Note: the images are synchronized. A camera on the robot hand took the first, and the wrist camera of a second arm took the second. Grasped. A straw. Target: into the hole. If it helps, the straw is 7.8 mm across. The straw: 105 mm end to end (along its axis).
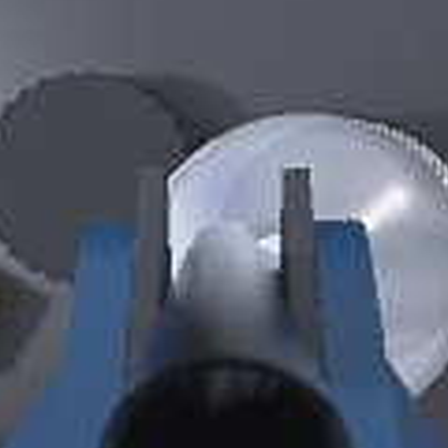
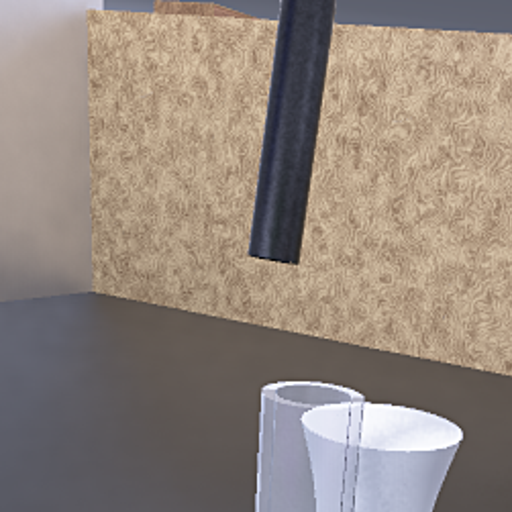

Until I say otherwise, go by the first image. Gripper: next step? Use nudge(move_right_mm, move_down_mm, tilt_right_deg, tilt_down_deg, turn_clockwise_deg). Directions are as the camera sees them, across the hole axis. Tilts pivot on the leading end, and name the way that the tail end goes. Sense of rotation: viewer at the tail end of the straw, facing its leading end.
nudge(0.0, 8.5, -10, 1, 0)
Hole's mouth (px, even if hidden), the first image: [254, 312]
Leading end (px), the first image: [225, 256]
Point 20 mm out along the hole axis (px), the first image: [223, 334]
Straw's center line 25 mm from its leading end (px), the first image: [225, 274]
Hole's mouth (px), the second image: [313, 394]
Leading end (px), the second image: [273, 260]
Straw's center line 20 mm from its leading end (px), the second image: [292, 119]
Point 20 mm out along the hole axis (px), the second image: [323, 261]
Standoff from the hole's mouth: 19.0 mm
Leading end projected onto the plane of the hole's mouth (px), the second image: [266, 383]
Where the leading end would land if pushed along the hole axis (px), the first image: [254, 244]
